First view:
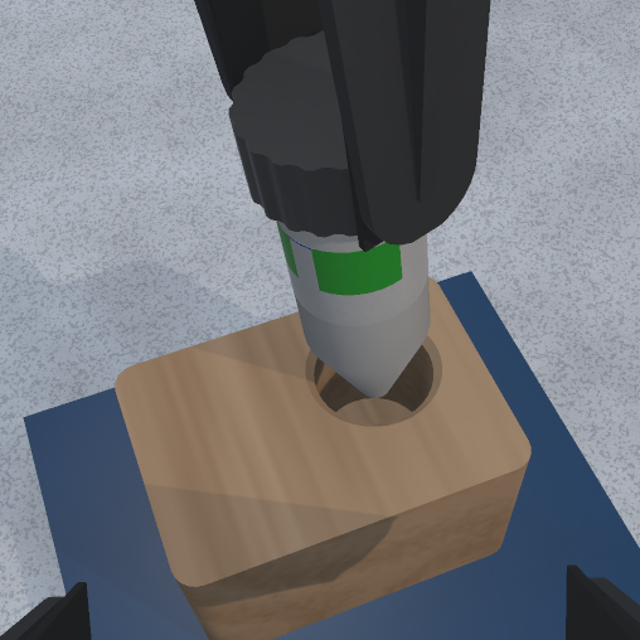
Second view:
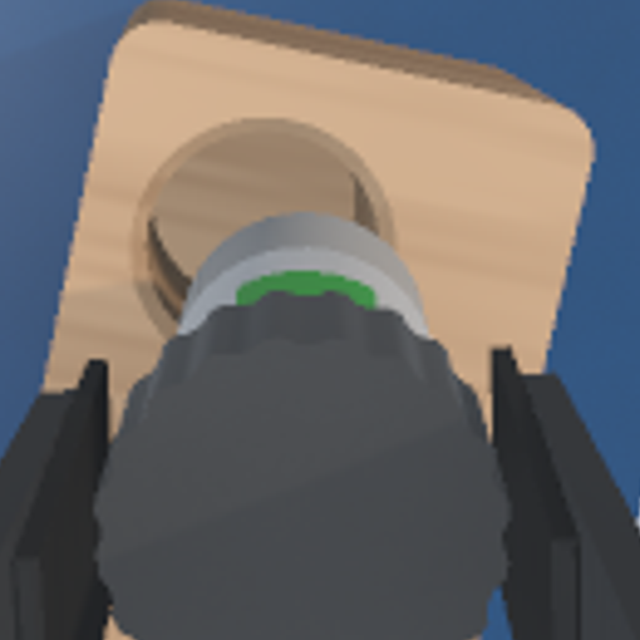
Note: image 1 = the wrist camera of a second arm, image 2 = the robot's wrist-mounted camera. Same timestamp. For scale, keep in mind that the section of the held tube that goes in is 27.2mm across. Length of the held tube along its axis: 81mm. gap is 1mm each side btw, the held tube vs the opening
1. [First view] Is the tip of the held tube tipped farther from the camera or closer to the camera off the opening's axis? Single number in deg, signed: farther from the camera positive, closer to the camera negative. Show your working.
Tip at (375, 386)
50 mm back along its center line: (354, 235)
If it were straight, that would be at (376, 238)
The difference has a component of 3.5 px farther from the camera
At about 3.99 px/mm, that's 3.5 / 3.99 = 0.9 mm
Its back end leans asin(0.9 / 50) = 1° that way, so its tip points closer to the camera
Answer: -1
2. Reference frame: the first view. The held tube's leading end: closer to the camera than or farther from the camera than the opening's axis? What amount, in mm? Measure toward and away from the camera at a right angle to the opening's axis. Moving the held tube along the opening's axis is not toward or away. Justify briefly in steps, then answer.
Tip at (375, 386), opening at (373, 368)
Gap along the axis ≈ 0.7 mm
Pushed straight in, it lands at (375, 387)
Its miss has a component of 19.8 px closer to the camera
Scale that way ≈ 3.45 px/mm
Offset = 19.8 / 3.45 = 5.7 mm
Answer: 5.7 mm closer
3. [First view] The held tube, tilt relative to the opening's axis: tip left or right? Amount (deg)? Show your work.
Tip at (375, 386)
50 mm back along its center line: (354, 235)
If it were straight, that would be at (376, 238)
The difference has a component of 22.0 px left
At about 5.31 px/mm, that's 22.0 / 5.31 = 4.1 mm
Its back end leans asin(4.1 / 50) = 5° that way, so its tip points right
Answer: 5° right
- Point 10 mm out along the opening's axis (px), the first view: (373, 343)
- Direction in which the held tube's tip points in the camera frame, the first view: [0.11, 0.50, 0.86]
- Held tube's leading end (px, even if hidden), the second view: (304, 272)
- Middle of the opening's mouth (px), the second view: (263, 249)
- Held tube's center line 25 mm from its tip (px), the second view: (303, 332)
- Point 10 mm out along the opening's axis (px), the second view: (266, 265)
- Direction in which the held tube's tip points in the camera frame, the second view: [-0.02, -0.17, 0.98]
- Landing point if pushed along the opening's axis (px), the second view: (303, 271)
